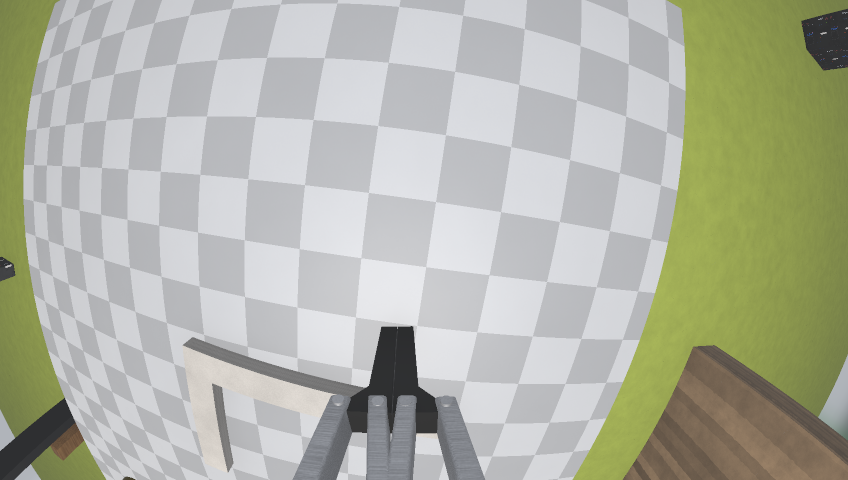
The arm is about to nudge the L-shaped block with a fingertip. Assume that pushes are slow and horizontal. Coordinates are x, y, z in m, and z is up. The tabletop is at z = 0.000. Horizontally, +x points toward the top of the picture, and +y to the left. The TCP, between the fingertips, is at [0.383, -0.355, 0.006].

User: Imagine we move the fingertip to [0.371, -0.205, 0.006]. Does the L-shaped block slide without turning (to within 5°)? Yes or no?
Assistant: Yes

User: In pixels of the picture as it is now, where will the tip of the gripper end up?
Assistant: [167, 337]
